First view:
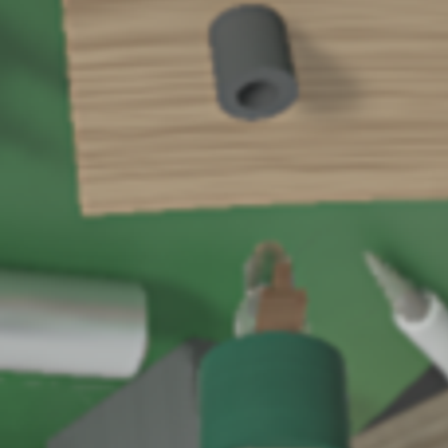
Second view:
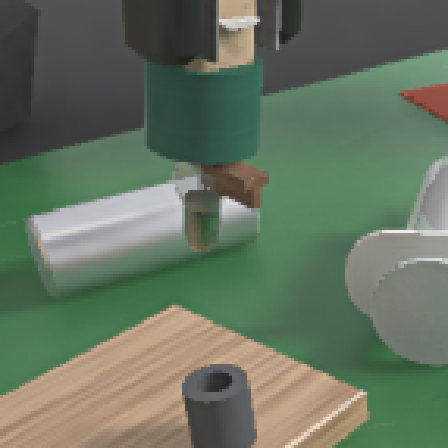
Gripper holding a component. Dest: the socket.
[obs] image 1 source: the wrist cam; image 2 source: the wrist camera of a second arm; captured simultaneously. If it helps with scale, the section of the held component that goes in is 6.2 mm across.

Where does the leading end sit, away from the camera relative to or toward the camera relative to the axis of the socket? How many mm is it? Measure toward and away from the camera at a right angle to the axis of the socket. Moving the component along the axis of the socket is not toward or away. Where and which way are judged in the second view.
away, 1 mm
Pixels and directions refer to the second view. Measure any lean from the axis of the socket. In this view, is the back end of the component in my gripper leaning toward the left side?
No
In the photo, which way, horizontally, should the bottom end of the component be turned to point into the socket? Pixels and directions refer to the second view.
Right
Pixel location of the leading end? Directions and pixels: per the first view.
[269, 249]
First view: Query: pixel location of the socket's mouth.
[257, 95]
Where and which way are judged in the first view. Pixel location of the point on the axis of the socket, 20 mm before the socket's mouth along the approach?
[275, 204]
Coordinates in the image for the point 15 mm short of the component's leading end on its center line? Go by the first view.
[272, 343]
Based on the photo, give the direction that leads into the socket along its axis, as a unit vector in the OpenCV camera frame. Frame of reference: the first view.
[-0.12, -0.93, 0.35]
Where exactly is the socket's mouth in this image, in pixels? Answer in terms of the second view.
[214, 382]
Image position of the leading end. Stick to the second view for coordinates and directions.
[201, 248]
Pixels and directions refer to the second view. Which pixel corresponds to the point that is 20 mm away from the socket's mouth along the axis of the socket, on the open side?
[198, 289]
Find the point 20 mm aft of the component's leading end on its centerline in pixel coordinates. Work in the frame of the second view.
[203, 138]
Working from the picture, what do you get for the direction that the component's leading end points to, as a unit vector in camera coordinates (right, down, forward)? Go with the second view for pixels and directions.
[-0.11, 0.87, 0.48]
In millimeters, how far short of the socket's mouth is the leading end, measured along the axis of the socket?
27 mm
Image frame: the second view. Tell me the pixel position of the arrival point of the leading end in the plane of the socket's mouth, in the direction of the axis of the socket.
[223, 377]
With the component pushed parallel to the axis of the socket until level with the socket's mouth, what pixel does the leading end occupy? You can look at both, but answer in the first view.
[245, 94]
